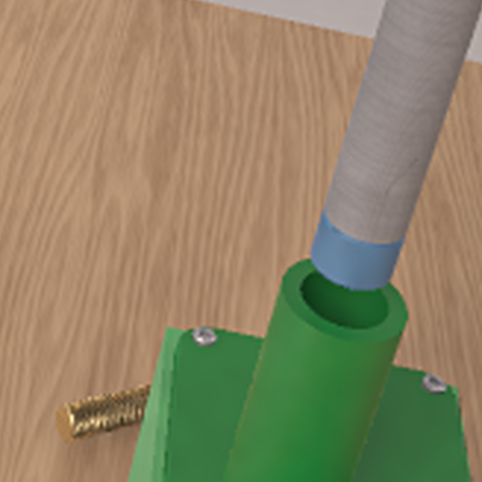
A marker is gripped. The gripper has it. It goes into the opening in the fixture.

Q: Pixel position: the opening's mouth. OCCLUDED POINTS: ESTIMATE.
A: (344, 298)
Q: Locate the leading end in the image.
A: (350, 266)
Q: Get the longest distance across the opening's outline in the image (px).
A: 92
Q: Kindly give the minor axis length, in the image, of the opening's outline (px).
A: 54
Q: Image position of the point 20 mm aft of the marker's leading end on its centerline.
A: (380, 170)
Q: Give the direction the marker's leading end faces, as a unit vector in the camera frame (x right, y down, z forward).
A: [-0.20, 0.87, 0.44]
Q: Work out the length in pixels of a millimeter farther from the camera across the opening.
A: 3.4
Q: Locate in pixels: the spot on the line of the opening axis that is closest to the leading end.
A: (353, 270)
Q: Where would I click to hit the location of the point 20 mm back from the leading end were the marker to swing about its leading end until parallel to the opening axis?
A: (380, 170)
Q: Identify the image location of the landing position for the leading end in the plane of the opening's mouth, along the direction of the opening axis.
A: (341, 294)
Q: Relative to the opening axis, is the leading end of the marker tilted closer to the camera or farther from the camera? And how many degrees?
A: 0 deg
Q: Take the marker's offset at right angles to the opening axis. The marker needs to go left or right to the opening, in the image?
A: Right
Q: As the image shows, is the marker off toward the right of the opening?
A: No
